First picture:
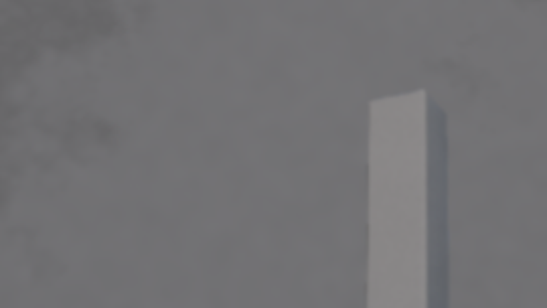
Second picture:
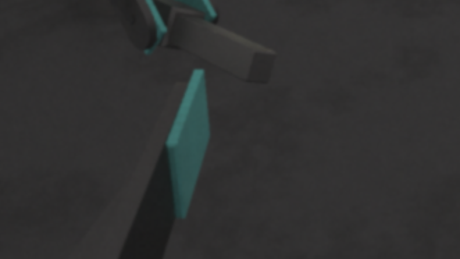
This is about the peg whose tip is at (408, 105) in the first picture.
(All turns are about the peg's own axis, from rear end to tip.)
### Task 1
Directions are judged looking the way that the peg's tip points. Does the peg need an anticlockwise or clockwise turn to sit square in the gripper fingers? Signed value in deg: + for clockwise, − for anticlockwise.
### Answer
23
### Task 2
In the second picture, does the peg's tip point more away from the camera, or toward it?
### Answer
toward
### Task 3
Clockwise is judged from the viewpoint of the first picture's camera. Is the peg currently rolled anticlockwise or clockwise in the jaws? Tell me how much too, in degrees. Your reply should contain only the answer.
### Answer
anticlockwise, 23°
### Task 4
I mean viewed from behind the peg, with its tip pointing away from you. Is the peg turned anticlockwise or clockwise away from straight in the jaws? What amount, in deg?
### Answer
anticlockwise, 23°
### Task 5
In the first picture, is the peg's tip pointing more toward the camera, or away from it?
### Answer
away
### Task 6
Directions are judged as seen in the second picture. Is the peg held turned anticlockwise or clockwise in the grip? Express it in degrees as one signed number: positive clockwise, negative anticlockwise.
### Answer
23
